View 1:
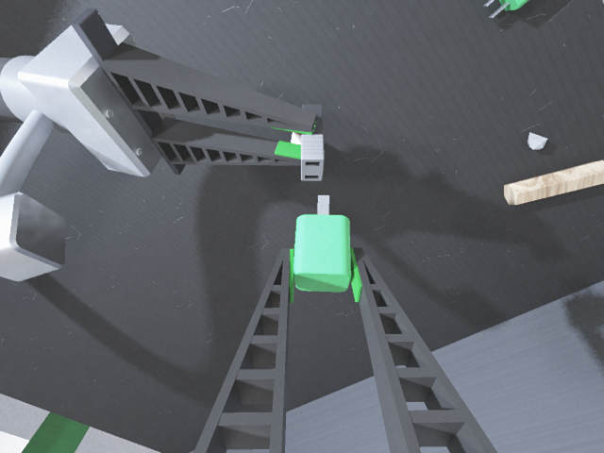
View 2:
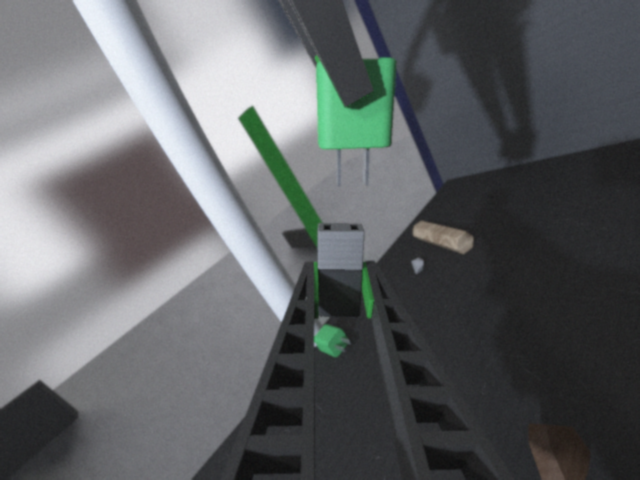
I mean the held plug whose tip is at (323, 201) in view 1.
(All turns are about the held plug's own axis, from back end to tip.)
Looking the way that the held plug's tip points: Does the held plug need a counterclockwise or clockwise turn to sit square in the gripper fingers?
Clockwise
